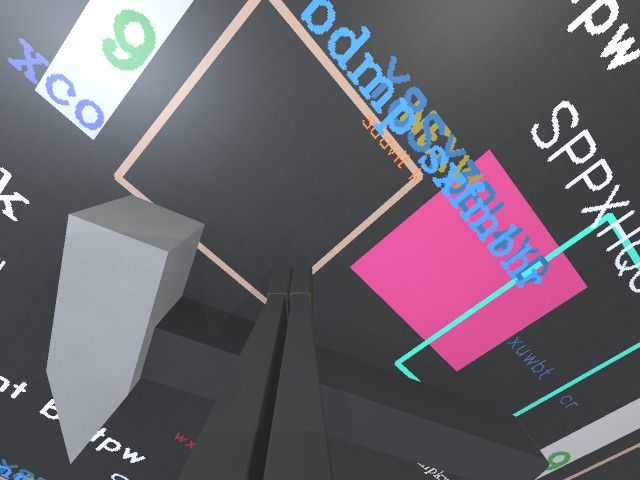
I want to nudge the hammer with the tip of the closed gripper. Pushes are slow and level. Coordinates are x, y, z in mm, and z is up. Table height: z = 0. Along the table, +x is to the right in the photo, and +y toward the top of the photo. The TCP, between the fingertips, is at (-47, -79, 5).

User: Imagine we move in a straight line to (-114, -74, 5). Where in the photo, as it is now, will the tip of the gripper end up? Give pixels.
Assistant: (121, 271)

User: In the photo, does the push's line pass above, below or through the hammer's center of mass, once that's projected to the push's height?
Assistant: Above it

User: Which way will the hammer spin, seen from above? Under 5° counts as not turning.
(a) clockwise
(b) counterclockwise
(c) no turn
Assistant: b
